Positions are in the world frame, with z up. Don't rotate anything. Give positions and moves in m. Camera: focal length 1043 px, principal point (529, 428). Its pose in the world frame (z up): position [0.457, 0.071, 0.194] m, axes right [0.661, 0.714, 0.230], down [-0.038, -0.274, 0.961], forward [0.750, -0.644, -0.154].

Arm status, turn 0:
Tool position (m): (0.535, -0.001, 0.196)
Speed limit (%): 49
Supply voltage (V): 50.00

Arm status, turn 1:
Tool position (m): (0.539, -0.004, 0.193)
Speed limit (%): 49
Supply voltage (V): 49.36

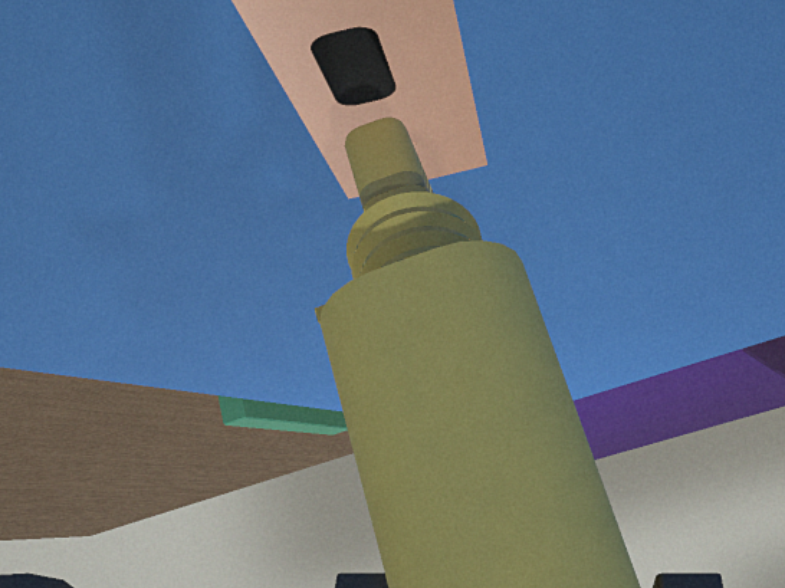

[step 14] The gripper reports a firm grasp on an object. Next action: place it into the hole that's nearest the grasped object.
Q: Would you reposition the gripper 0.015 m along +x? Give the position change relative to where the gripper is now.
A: (0.015, 0.000, 0.000)
